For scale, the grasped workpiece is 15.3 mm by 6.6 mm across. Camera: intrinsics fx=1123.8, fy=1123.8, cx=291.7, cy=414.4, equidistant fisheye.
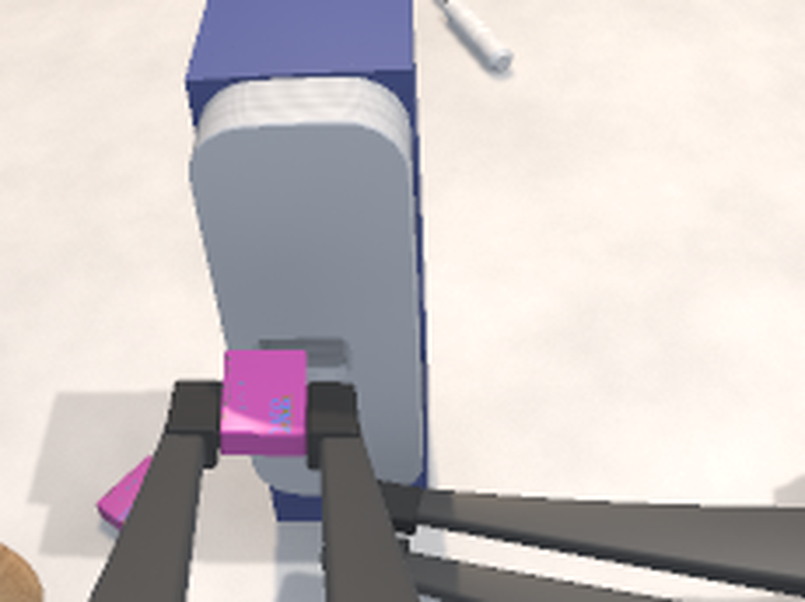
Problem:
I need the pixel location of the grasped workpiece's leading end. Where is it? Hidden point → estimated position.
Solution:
(265, 360)

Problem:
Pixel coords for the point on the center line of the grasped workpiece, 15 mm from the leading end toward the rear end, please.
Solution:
(263, 419)

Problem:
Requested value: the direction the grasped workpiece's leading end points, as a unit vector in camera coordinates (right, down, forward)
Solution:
[0.01, -0.75, 0.67]

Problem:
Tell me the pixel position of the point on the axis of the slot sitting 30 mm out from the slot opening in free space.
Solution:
(290, 475)

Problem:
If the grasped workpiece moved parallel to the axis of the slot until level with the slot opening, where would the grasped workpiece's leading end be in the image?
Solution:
(271, 315)

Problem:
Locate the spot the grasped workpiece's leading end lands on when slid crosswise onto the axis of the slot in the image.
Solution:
(297, 402)

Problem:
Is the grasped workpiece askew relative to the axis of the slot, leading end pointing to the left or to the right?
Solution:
Left

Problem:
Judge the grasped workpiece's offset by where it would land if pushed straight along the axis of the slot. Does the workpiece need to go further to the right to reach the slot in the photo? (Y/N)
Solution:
Y

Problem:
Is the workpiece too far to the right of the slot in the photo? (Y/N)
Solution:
N

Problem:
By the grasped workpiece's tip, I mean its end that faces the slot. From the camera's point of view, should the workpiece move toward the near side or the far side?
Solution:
Toward the far side.

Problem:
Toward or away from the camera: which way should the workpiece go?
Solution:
Away from the camera

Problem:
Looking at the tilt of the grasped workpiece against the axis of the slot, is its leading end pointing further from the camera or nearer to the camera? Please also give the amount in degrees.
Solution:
2 degrees further
